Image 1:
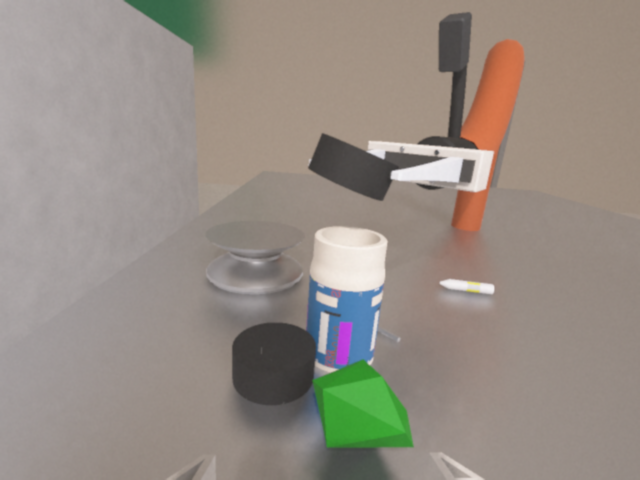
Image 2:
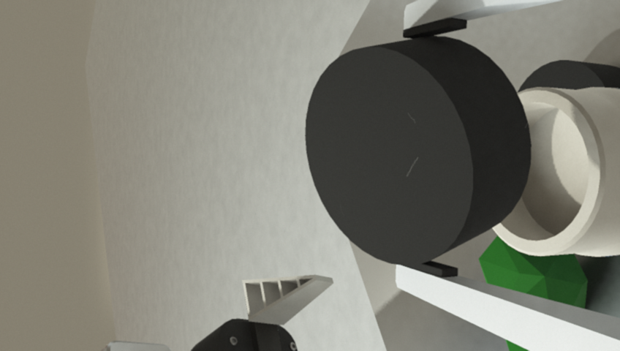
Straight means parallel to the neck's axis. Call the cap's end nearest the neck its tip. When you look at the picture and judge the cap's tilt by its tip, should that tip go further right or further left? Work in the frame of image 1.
The tip should go further right.

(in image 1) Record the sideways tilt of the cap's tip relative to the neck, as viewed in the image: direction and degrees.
Left, 19°

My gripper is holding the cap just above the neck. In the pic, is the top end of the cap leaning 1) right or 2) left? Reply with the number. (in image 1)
1

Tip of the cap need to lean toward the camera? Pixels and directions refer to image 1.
No

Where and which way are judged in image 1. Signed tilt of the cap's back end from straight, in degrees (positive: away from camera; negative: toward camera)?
+4°

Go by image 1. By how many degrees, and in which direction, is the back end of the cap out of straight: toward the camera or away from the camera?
4°, away from the camera

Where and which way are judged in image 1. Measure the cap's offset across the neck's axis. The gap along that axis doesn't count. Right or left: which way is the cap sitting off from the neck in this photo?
left

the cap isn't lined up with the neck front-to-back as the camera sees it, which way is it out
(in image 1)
back, away from the camera

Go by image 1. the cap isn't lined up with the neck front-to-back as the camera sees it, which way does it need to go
forward, toward the camera
